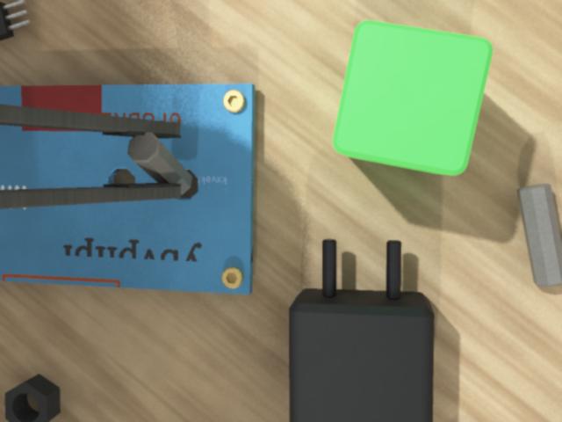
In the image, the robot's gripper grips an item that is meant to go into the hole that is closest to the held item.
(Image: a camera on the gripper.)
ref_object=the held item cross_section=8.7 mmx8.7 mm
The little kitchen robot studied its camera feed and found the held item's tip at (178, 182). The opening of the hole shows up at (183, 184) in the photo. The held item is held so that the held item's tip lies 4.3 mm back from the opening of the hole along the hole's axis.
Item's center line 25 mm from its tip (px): (148, 152)
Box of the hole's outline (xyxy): [169, 169, 197, 198]
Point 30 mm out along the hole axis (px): (145, 187)
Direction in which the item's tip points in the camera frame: [0.15, 0.27, 0.95]
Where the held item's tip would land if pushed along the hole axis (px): (183, 181)
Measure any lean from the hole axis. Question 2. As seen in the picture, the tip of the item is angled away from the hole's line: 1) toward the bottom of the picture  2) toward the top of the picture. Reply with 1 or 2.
1
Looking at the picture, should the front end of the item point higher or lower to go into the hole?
higher
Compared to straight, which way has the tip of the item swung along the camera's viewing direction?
Away from the camera
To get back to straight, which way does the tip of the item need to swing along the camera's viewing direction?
Toward the camera
